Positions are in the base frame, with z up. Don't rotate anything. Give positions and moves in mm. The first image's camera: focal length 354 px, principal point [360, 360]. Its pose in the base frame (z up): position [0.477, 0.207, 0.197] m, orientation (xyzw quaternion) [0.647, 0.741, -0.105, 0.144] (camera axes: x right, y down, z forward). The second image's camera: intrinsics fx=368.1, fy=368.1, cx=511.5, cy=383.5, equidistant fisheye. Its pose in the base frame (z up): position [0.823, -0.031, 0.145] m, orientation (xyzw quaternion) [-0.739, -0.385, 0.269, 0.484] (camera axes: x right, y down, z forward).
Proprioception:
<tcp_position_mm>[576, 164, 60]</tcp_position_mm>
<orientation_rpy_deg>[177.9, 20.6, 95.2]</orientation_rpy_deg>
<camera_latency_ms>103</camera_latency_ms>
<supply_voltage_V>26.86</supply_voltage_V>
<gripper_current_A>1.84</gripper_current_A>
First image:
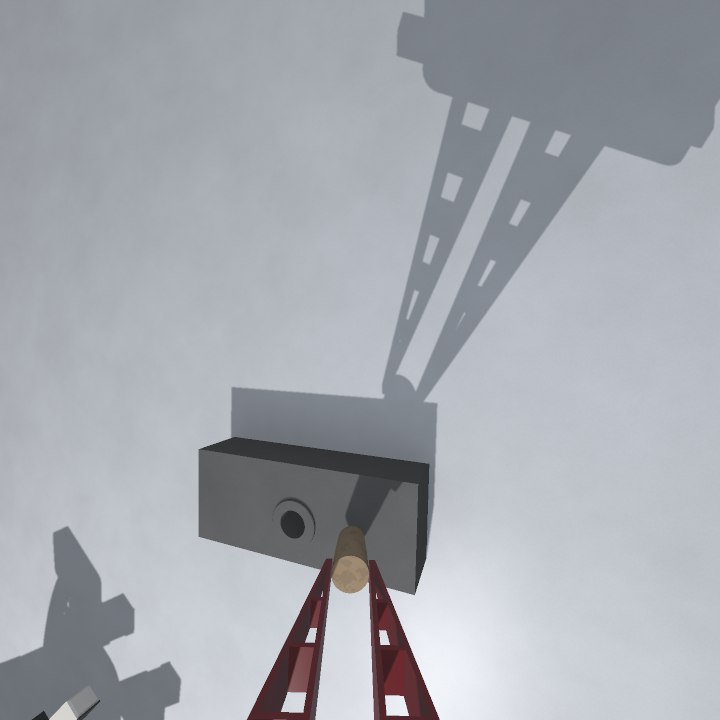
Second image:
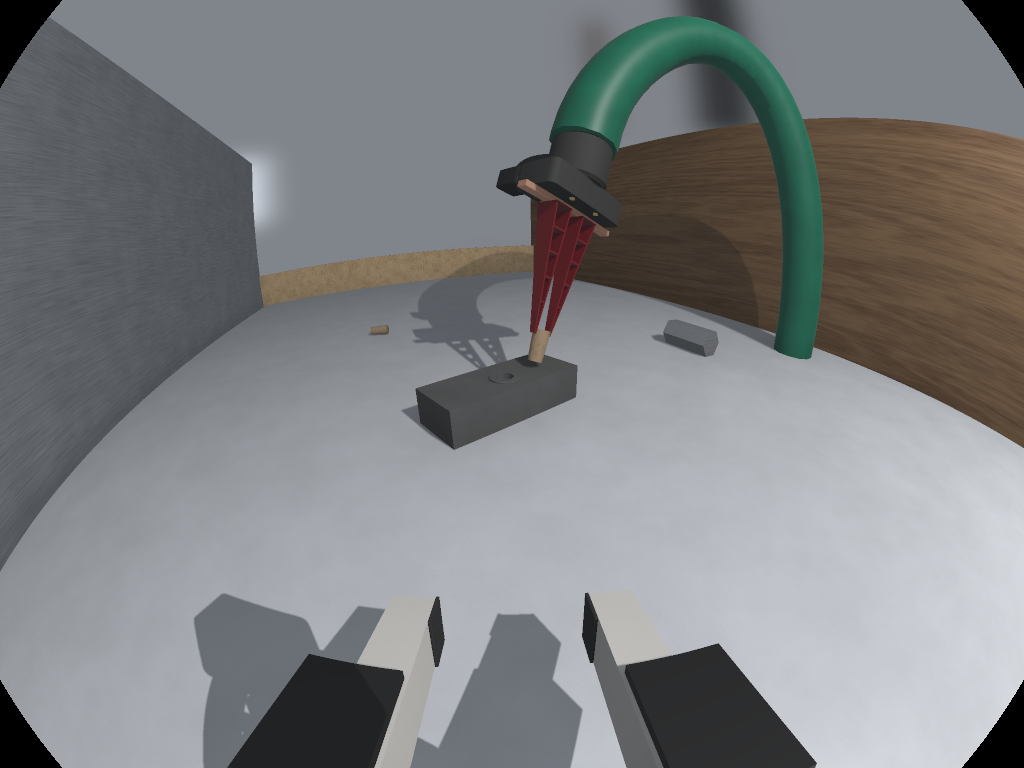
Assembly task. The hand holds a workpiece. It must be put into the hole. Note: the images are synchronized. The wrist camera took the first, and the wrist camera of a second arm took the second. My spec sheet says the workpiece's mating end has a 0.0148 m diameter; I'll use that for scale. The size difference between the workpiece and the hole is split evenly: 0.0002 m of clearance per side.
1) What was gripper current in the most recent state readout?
1.84 A
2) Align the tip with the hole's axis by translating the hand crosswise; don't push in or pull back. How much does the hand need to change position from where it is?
[6, -35, 0]
